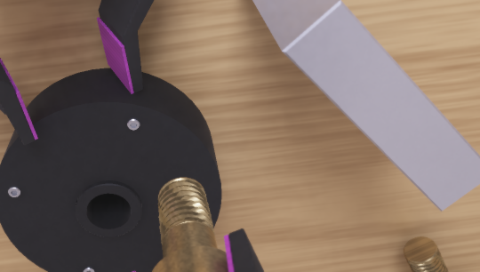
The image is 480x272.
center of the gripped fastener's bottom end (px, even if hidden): (181, 196)
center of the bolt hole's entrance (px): (108, 211)
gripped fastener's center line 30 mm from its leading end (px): (192, 263)
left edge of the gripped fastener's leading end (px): (159, 197)
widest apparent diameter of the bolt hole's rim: 45 px
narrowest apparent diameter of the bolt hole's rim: 35 px
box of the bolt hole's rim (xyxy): [86, 193, 131, 229]
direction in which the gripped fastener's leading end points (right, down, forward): [-0.11, -0.39, 0.92]
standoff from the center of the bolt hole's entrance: 31.5 mm
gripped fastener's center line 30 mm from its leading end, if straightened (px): (188, 265)
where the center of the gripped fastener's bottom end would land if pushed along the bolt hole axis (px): (176, 143)

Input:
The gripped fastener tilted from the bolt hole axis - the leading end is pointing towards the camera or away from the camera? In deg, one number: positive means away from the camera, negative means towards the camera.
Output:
1

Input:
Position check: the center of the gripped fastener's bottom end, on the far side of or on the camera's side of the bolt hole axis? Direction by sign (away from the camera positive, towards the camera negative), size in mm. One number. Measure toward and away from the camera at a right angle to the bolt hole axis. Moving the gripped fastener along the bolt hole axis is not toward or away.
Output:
-31.4

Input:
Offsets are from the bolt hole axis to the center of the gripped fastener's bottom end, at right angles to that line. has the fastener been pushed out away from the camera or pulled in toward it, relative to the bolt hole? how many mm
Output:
pulled in toward the camera, 31.4 mm

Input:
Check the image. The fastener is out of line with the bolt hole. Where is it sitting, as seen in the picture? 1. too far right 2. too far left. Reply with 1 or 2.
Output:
1

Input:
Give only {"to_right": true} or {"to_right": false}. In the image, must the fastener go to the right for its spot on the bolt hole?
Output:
{"to_right": false}

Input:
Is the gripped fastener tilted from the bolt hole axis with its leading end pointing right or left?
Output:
left

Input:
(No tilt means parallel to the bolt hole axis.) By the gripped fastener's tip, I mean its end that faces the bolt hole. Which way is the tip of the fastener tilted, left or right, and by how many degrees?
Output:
Left, 2 degrees
